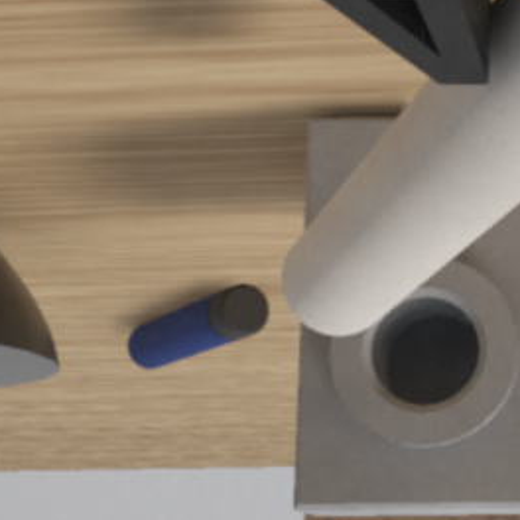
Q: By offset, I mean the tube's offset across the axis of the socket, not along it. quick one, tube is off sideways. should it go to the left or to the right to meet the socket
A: to the right
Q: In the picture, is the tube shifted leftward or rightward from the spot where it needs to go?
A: It's shifted leftward.
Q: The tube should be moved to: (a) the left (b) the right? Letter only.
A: b
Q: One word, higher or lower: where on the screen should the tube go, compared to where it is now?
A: lower
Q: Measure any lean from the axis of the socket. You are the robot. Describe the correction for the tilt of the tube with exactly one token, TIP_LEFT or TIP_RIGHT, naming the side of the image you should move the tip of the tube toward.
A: TIP_RIGHT
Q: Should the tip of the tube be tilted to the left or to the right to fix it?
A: The tip should be tilted to the right.
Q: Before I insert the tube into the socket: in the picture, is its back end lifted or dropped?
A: Lifted
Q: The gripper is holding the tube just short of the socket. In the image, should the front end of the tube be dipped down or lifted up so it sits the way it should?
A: up
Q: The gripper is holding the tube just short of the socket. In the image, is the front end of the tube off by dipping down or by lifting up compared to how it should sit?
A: down
